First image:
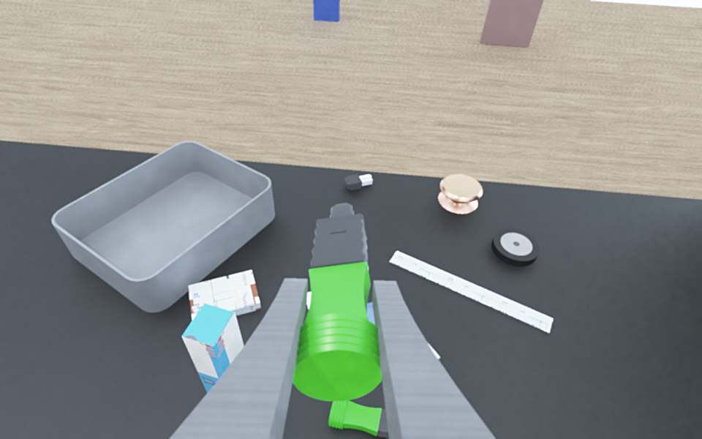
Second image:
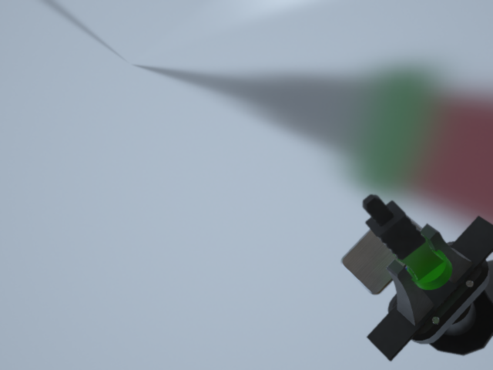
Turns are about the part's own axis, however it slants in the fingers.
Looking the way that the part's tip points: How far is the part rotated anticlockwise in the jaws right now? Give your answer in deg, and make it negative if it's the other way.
11
